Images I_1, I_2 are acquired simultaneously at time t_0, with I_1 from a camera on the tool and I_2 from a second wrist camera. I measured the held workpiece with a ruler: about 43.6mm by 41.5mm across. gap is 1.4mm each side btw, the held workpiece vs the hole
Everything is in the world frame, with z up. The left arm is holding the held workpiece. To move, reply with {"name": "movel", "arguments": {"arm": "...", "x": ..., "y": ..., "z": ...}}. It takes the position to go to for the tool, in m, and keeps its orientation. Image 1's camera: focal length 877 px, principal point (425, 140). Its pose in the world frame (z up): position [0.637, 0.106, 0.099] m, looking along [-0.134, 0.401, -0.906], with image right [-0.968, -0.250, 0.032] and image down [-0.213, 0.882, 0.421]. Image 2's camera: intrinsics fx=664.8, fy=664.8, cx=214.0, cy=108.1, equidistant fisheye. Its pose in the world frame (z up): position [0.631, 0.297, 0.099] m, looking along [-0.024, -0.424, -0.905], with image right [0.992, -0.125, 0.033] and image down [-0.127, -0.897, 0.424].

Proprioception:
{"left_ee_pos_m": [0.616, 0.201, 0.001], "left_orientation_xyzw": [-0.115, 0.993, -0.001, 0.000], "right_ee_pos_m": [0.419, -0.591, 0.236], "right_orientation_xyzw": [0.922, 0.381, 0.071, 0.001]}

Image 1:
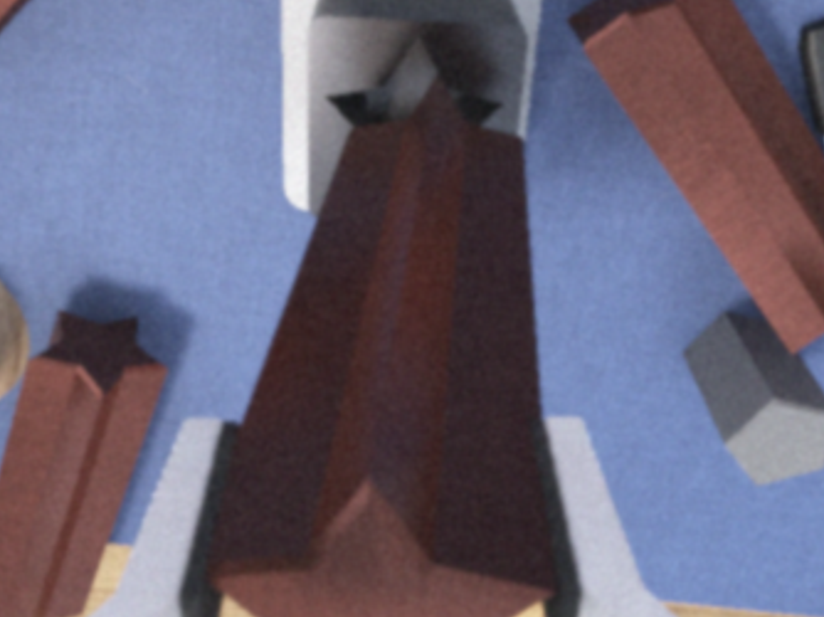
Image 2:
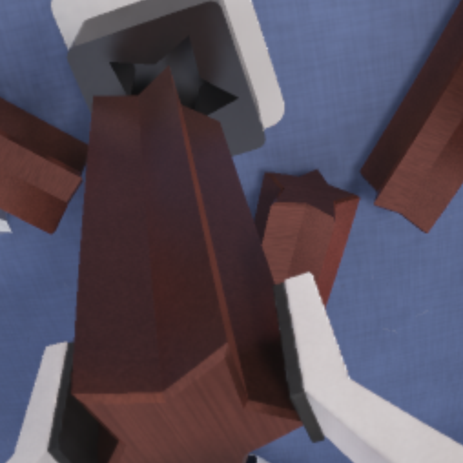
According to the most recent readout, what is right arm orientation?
[0.922, 0.381, 0.071, 0.001]
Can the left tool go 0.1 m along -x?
{"name": "movel", "arguments": {"arm": "left", "x": 0.516, "y": 0.201, "z": 0.001}}
